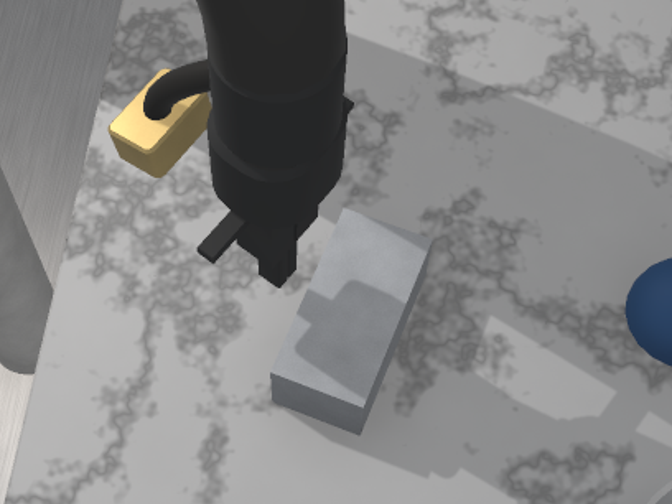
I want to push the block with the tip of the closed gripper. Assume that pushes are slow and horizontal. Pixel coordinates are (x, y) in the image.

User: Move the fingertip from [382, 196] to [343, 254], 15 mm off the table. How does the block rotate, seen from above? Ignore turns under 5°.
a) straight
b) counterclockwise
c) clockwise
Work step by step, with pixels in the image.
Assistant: In the image, it goes mostly down.
The center of mass is at [351, 321]. Projected to the push's height, it's at [351, 327].
The push's line passes left of the center of mass.
Pushing down, left of the center of mass, turns it counterclockwise.
Answer: b
